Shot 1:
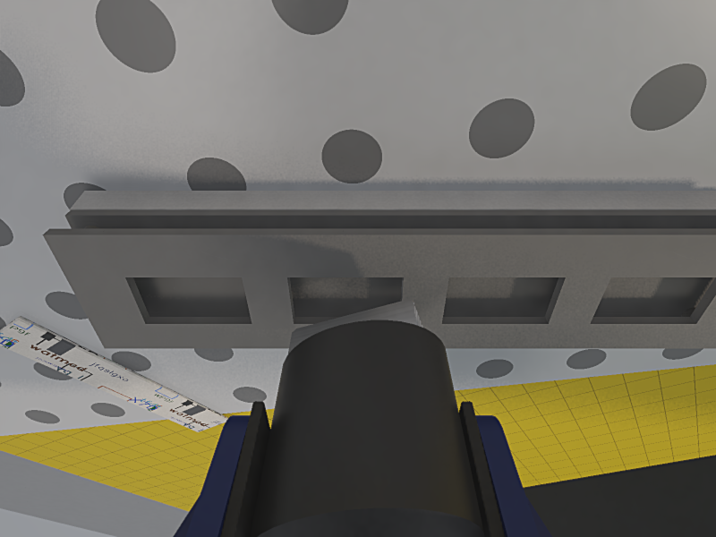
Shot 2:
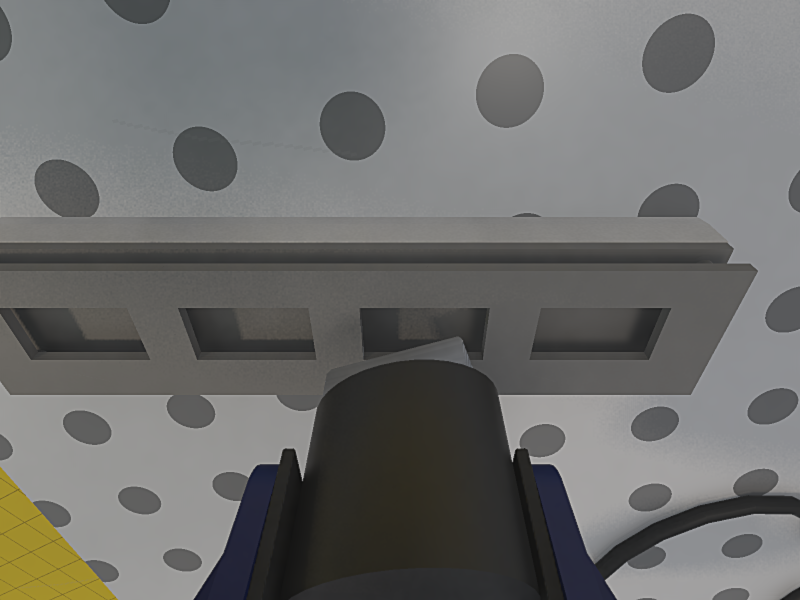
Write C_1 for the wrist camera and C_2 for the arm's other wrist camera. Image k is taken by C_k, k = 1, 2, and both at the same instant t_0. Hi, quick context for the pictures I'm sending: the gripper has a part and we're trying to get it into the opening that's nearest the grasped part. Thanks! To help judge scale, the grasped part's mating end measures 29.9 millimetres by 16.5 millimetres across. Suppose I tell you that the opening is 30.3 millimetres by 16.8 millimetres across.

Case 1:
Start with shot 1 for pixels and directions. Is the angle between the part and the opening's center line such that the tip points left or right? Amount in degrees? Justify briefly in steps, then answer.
Tip at [362, 336]
30 mm back along its center line: [362, 453]
If it were straight, that would be at [362, 453]
The difference has a component of 0.2 px right
At about 5.32 px/mm, that's 0.2 / 5.32 = 0.0 mm
Its tail end leans asin(0.0 / 30) = 0° that way
Final answer: 0 degrees
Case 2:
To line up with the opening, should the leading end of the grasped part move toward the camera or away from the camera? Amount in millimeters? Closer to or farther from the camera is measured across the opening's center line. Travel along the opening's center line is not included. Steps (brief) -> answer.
Shot 1: tip at [362, 336], opening at [346, 301]
Shot 2: tip at [405, 377], opening at [423, 335]
Let g be the gap along the axis, d the offset away from shot 1's camera, and s the offset to the right in shot 1
s ≈ 4.4 mm
In shot 1 it looks 8.2 mm out along the axis: 0.67 g + 0.75 d - 0.02 s = 8.2
In shot 2 it looks 9.2 mm out along the axis: 0.66 g - 0.75 d - 0.07 s = 9.2
Solving: g = 13.4 mm, d = -0.9 mm
Final answer: away, 0.9 mm
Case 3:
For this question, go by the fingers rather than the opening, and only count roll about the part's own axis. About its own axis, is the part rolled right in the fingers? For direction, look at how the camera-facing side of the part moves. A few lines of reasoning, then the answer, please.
Across its tip, its midline runs from [309, 349] to [418, 322]
Square in the fingers, that would run from [304, 336] to [420, 336]
So it's rolled about 20° left
Final answer: no
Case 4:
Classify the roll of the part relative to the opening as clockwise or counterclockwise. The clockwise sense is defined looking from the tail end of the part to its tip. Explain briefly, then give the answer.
Across its tip, its midline runs from [309, 349] to [418, 322]
Matched to the opening, that would run from [304, 336] to [420, 336]
So it's rolled about 20° counterclockwise
Final answer: counterclockwise
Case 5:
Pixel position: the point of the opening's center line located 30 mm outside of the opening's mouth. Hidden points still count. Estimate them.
[341, 395]
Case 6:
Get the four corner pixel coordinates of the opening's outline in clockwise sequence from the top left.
[287, 277], [403, 277], [400, 324], [293, 324]
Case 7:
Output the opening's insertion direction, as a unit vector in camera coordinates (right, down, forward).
[0.00, -0.60, 0.80]
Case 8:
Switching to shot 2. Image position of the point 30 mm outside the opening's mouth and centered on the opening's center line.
[428, 439]
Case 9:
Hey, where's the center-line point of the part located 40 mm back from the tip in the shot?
[405, 571]
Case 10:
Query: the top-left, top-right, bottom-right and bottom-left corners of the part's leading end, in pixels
[331, 369], [458, 336], [477, 385], [359, 413]
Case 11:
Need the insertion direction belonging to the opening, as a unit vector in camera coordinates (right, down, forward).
[0.00, -0.60, 0.80]
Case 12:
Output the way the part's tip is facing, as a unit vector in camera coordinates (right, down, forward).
[0.00, -0.60, 0.80]
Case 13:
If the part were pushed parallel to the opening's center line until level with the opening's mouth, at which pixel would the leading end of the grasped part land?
[405, 337]
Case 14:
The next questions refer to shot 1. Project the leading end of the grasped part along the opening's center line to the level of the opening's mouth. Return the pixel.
[362, 300]
